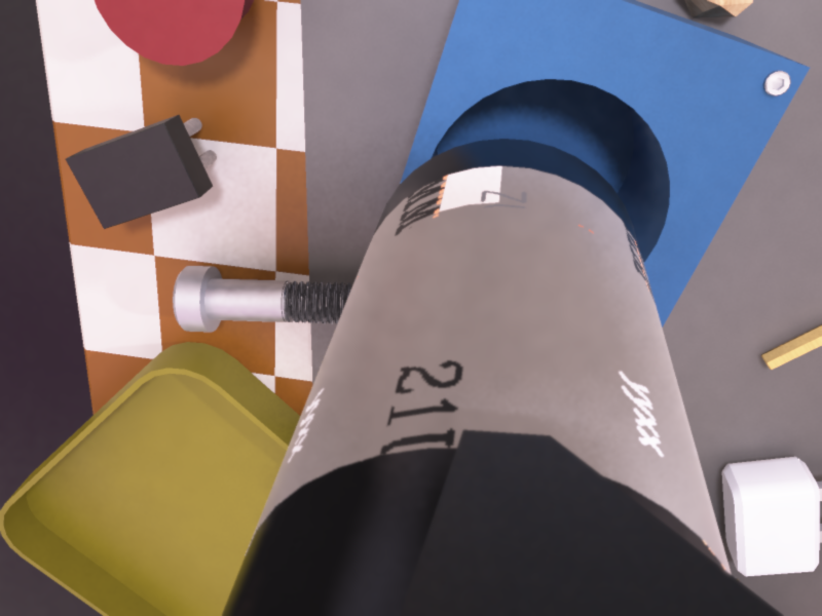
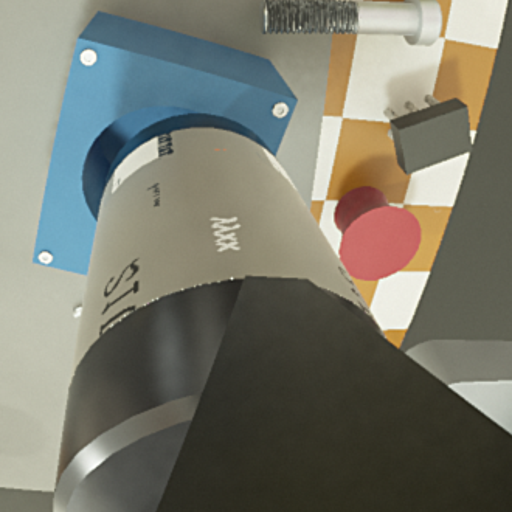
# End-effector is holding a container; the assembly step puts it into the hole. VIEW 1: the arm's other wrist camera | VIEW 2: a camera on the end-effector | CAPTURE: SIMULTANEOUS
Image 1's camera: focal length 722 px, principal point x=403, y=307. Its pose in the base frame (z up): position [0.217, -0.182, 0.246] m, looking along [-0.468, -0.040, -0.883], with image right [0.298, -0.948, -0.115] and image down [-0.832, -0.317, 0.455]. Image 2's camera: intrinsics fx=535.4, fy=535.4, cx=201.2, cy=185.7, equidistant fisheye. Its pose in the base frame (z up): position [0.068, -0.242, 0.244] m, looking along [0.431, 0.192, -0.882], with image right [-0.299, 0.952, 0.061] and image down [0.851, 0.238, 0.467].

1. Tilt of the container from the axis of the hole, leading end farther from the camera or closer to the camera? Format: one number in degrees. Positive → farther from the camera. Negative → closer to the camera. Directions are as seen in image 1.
-5
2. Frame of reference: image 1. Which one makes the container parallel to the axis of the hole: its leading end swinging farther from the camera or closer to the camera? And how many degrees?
Farther, 5 deg
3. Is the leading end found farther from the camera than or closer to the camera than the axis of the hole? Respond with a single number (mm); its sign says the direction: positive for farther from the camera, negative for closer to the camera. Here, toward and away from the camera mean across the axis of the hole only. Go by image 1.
4.7
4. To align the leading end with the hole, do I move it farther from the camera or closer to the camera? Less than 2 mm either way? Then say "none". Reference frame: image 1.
Closer
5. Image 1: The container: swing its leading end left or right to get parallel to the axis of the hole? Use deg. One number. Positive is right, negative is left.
-2
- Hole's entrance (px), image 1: x=543, y=204
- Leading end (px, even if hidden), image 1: x=501, y=260
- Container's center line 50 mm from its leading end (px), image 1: x=493, y=389
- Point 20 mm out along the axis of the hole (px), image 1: x=547, y=231
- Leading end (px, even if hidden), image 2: x=194, y=199
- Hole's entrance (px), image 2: x=164, y=184
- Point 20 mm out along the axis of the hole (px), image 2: x=164, y=210
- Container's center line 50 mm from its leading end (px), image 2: x=209, y=277
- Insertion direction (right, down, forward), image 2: [-0.06, -0.47, 0.88]
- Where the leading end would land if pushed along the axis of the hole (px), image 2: x=191, y=169
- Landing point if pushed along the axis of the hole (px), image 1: x=501, y=225
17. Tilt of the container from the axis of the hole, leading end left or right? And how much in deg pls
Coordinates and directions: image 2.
Left, 2 deg
